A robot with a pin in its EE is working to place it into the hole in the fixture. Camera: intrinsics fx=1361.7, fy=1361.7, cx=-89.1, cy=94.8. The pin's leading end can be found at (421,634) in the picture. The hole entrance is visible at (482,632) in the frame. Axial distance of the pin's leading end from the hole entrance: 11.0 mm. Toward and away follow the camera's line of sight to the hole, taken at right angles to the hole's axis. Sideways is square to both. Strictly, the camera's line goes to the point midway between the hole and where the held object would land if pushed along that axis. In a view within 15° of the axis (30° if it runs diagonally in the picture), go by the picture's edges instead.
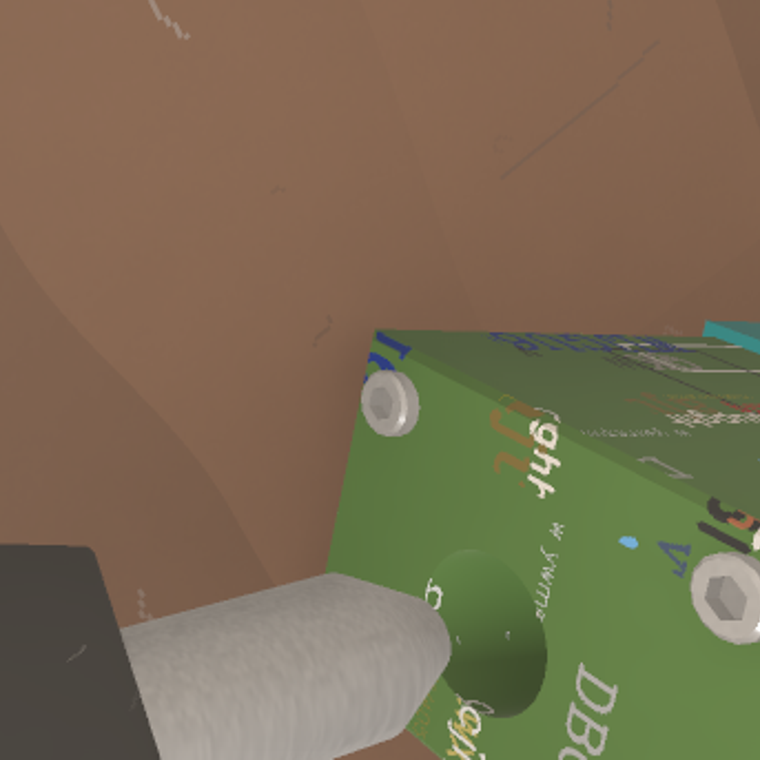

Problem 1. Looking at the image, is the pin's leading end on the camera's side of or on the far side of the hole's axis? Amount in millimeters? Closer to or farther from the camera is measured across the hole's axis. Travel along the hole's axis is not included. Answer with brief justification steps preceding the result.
Leading end at (421,634), hole at (482,632)
Gap along the axis ≈ 11.0 mm
Pushed straight in, it lands at (522,625)
Its miss has a component of 40.9 px towards the camera
Scale that way ≈ 8.77 px/mm
Offset = 40.9 / 8.77 = 4.7 mm
So: 4.7 mm to the camera's side
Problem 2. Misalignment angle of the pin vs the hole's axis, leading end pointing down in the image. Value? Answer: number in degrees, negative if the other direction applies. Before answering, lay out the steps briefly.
Leading end at (421,634)
20 mm back along its center line: (229,693)
If it were straight, that would be at (217,652)
The difference has a component of 42.2 px down in the image
At about 14.59 px/mm, that's 42.2 / 14.59 = 2.9 mm
Its back end leans asin(2.9 / 20) = 8° that way, so its leading end points up in the image
So: -8
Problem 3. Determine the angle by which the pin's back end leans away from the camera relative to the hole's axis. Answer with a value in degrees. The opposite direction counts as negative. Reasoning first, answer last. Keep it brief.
If it were straight, the pin would be seen about 48° from end-on
It's seen about 47° from end-on
Its back end leans 48 - 47 = 1° towards the camera, so its leading end points away from the camera
So: -1
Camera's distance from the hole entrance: 13.7 cm
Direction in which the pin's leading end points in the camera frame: [0.89, -0.04, 0.46]
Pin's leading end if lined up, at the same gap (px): (383,641)
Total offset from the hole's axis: 4.7 mm
